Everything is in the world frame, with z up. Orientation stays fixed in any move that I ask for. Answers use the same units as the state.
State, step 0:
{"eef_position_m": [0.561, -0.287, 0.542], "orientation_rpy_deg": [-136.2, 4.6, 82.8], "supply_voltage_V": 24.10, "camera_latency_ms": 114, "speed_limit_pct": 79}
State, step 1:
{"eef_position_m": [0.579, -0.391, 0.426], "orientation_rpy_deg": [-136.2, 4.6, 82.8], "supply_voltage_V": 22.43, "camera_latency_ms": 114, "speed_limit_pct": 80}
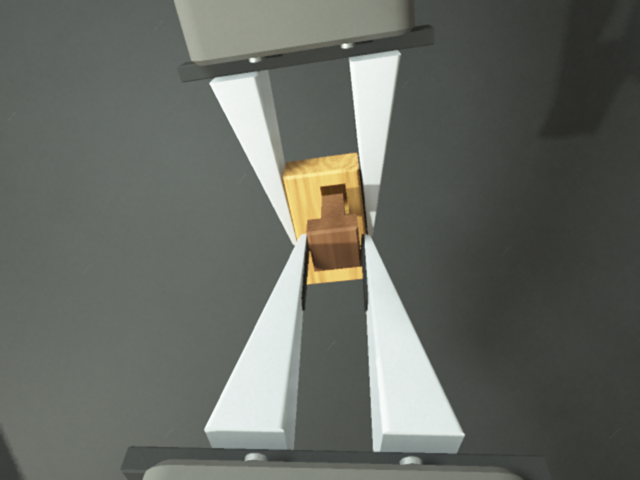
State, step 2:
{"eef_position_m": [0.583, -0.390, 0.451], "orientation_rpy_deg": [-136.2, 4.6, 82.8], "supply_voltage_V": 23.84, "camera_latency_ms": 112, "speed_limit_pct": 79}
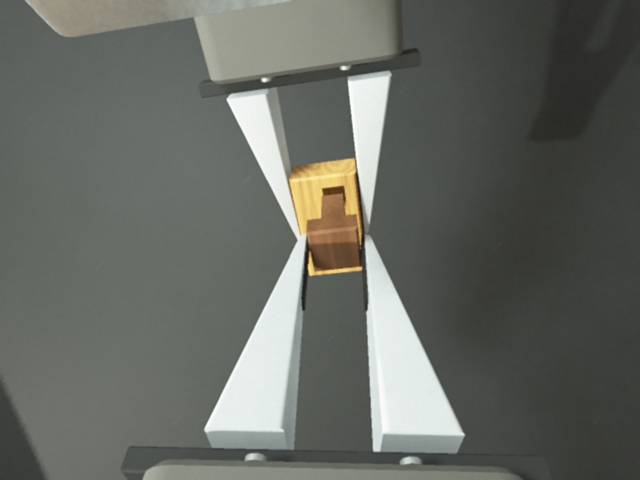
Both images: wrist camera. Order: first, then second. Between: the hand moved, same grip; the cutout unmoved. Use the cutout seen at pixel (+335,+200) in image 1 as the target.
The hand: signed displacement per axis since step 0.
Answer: [0.022, -0.103, -0.091]
